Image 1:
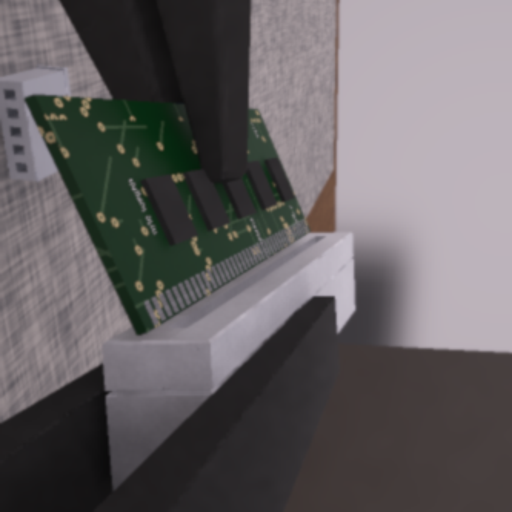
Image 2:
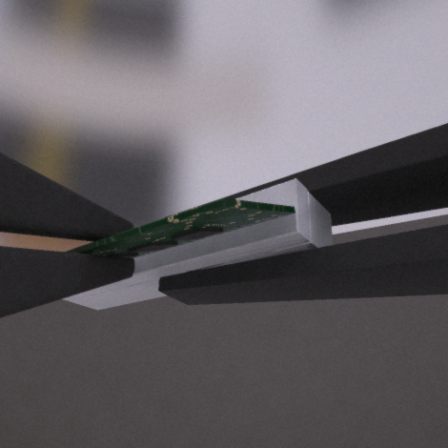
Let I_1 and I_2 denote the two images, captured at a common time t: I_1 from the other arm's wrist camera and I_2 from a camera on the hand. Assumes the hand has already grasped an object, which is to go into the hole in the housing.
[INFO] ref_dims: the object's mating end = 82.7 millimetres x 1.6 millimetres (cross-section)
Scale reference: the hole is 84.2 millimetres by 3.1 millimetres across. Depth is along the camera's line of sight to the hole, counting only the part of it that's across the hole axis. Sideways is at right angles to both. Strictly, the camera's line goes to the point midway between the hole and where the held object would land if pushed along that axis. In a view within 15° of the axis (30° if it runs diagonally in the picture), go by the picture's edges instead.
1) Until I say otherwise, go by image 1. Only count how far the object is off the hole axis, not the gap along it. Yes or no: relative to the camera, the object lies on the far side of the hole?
No
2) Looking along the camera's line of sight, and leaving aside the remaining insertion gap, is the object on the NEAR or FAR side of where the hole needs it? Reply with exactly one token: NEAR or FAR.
NEAR
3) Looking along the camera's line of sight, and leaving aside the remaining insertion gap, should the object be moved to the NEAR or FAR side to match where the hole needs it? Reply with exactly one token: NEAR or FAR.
FAR
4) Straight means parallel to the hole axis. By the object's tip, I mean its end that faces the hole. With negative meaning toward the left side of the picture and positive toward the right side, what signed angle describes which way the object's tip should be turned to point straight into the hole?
-20°
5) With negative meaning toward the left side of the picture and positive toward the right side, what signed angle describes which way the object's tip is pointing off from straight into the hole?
+20°
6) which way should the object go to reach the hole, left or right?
right
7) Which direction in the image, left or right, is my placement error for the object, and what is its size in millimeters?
Left, 4 mm
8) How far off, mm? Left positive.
4 mm
